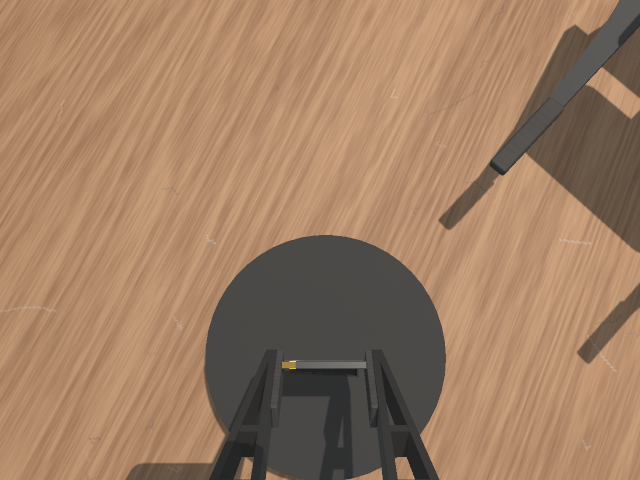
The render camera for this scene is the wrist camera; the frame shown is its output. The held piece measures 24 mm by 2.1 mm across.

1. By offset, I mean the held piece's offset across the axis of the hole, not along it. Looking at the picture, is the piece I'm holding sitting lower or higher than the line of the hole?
higher
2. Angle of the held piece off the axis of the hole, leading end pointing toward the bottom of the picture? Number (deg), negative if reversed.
1.0
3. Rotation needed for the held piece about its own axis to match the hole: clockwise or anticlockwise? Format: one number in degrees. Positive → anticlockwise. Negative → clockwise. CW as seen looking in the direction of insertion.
-2.6
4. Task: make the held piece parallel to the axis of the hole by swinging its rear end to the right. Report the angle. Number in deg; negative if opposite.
0.3
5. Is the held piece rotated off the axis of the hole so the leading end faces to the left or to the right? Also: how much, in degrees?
0.3 degrees right
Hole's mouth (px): (323, 370)
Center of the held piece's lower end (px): (324, 363)
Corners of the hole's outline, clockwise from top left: (291, 365), (357, 368), (357, 375), (290, 372)
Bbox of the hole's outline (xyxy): [290, 365, 357, 375]
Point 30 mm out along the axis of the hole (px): (323, 374)
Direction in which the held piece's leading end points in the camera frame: [0.01, 0.22, 0.98]
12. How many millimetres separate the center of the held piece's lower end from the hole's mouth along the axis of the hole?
Can't tell exactly from nearly end-on: about 0 to 20 mm. A side view would settle it.
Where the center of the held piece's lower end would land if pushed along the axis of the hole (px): (324, 362)
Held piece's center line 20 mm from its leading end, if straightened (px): (324, 365)
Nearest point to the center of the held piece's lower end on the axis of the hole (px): (323, 372)
